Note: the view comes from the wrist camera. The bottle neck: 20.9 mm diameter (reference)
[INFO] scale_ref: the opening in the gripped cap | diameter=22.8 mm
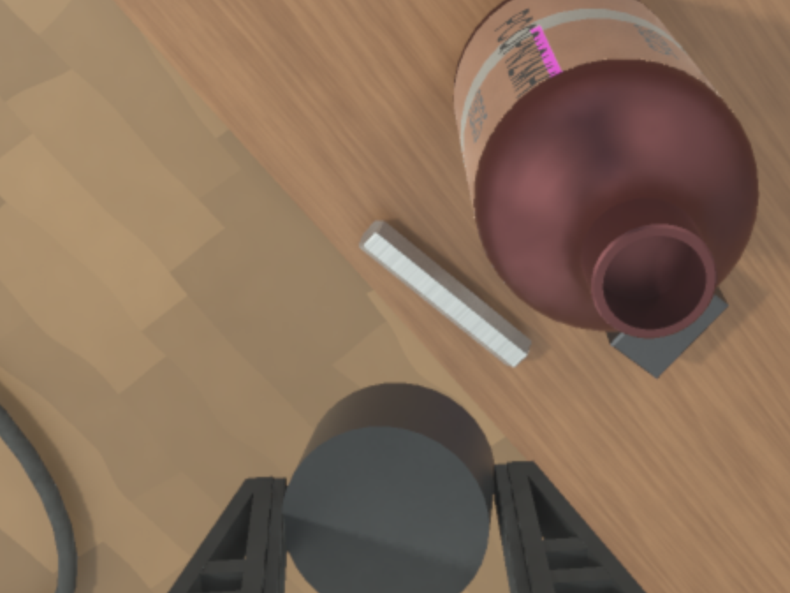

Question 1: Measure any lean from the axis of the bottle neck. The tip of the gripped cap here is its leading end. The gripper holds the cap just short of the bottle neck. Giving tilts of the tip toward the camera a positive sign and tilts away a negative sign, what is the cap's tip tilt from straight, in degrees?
-12°
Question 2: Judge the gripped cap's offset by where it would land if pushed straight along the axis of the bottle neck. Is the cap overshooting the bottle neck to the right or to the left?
left
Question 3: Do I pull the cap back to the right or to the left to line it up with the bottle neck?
right
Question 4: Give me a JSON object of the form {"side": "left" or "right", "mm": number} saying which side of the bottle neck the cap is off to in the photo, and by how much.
{"side": "left", "mm": 44}
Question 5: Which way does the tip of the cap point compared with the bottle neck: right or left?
Right
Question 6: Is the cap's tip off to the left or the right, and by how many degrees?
The right, 6°
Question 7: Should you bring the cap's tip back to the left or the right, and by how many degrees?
The left, 6°
